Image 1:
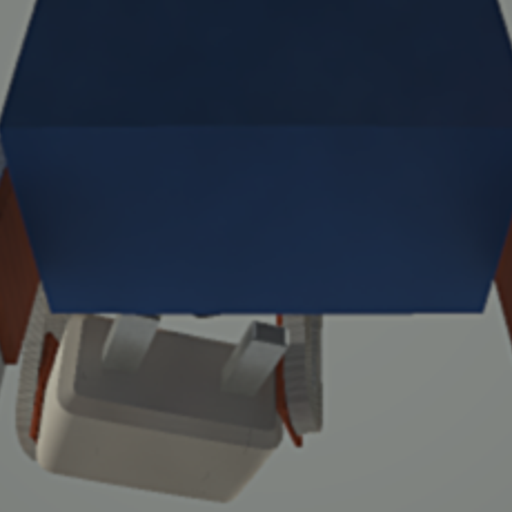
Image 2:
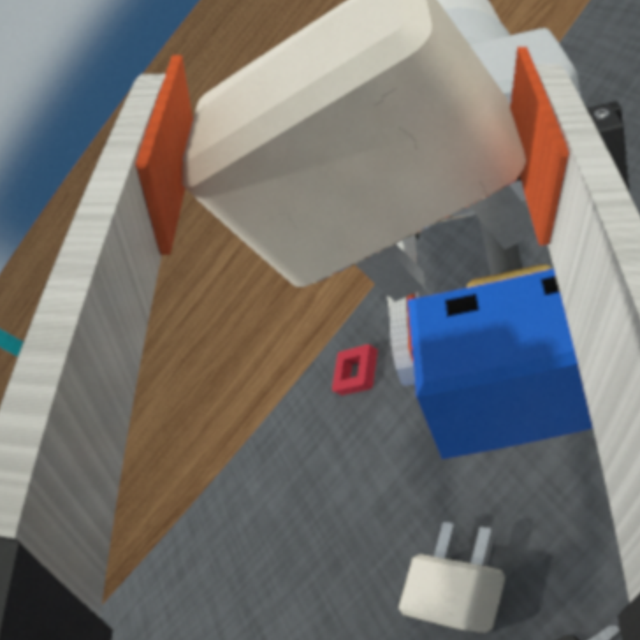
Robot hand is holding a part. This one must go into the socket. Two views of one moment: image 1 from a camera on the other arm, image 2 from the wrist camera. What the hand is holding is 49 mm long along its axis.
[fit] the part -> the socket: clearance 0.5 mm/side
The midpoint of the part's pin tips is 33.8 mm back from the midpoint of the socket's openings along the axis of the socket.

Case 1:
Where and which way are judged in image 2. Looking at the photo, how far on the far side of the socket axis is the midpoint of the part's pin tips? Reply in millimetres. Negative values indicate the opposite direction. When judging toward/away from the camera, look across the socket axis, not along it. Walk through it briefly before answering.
Tip at (464, 262), socket at (510, 294)
Gap along the axis ≈ 33.8 mm
Pushed straight in, it lands at (490, 367)
Its miss has a component of 66.8 px nearer to the camera
Scale that way ≈ 3.72 px/mm
Offset = 66.8 / 3.72 = 18.0 mm
=> -18.0
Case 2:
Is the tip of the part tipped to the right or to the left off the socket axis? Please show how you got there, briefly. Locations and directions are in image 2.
Tip at (464, 262)
30 mm back along its center line: (365, 152)
If it were straight, that would be at (429, 128)
The difference has a component of 69.0 px to the left
At about 6.75 px/mm, that's 69.0 / 6.75 = 10.2 mm
Its back end leans asin(10.2 / 30) = 20° that way, so its tip points to the right
=> right
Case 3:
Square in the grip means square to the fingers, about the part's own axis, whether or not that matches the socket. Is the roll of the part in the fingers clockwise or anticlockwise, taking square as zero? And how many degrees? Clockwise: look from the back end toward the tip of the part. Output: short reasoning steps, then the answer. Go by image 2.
Across its tip, its midline runs from (395, 295) to (536, 226)
Square in the fingers, that would run from (395, 295) to (536, 226)
So it's rolled about 0°
=> 0 degrees
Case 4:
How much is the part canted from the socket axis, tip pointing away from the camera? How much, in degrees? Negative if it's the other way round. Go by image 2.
-1
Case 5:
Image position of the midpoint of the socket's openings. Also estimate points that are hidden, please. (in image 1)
(246, 282)
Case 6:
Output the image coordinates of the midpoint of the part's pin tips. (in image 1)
(208, 319)
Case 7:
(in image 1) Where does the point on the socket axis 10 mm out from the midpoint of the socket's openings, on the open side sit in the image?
(247, 328)
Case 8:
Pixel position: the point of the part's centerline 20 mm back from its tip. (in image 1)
(176, 378)
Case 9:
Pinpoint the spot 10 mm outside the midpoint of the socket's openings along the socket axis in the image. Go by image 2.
(504, 265)
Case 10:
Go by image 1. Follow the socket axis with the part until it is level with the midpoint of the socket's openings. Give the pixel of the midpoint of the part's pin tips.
(196, 176)
